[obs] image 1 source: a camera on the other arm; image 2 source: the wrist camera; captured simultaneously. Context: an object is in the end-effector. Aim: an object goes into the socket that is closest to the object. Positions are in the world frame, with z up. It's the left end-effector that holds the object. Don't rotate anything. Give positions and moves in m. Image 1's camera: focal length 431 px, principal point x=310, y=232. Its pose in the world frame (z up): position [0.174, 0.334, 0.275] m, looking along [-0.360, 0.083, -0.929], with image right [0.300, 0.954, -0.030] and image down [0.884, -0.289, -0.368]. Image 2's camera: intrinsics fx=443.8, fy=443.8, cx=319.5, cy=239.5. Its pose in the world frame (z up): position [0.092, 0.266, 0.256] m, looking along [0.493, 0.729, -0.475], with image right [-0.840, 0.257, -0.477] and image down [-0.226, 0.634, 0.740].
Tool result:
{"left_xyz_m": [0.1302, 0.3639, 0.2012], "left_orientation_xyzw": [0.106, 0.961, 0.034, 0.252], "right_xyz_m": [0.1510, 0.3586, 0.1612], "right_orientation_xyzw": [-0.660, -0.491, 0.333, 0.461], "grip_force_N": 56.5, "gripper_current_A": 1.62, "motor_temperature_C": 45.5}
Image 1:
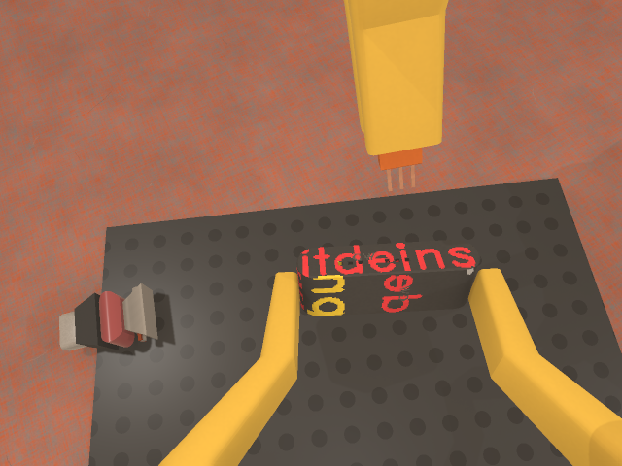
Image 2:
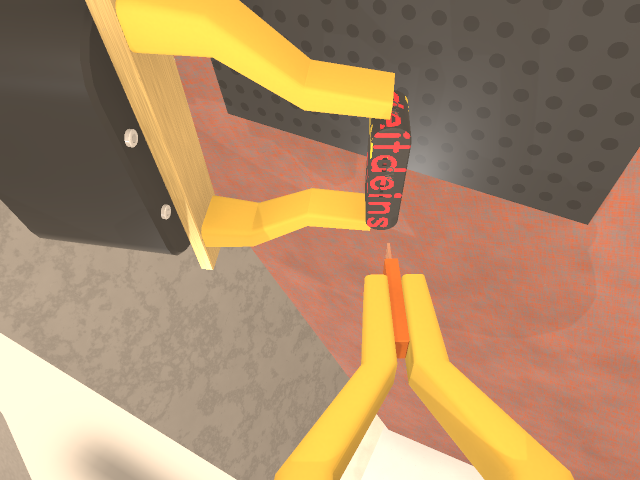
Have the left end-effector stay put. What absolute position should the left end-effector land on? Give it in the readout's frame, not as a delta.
[0.1302, 0.3639, 0.2012]
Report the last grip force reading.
56.5 N
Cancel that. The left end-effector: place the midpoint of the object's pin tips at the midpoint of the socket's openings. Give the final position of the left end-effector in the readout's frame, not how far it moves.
[0.1405, 0.3620, 0.1819]
